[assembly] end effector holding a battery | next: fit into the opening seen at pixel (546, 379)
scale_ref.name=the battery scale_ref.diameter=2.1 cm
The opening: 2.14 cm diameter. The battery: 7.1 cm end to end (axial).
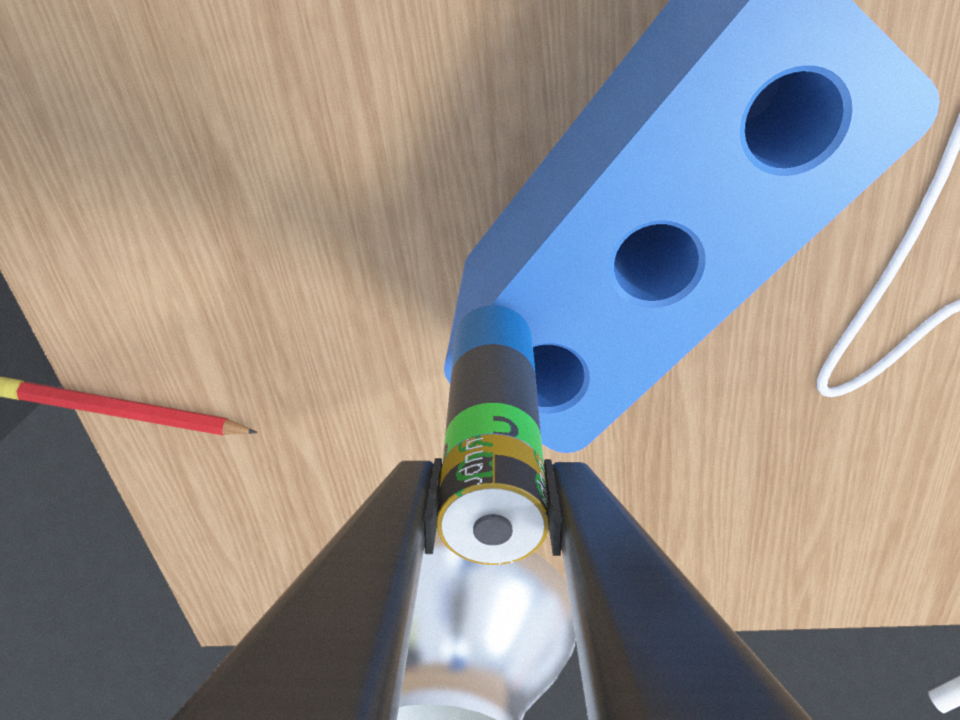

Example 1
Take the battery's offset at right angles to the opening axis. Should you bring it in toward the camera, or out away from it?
Out away from it

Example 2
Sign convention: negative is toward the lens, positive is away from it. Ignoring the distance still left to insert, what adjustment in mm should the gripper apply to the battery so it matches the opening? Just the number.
14.2

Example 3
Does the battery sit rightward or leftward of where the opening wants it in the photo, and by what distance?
Leftward, 15.2 mm

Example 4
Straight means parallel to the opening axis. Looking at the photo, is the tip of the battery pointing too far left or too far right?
It's pointing too far left.

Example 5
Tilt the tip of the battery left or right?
Right
